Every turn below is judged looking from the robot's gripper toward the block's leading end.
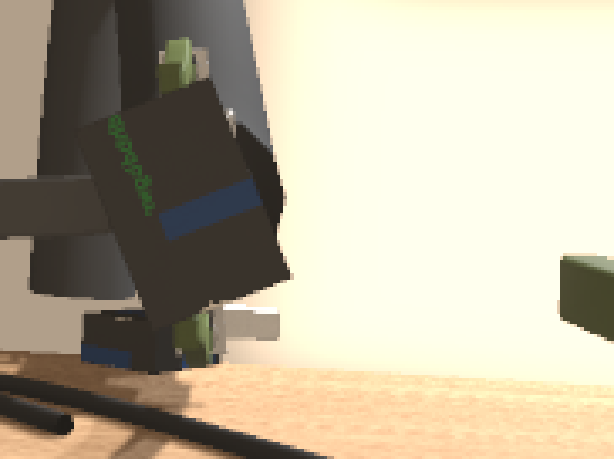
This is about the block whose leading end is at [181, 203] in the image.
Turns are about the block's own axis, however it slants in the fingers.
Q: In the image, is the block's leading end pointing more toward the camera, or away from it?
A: Toward
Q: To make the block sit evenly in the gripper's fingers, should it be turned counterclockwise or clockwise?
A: Counterclockwise
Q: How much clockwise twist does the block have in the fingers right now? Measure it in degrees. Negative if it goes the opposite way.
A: 18
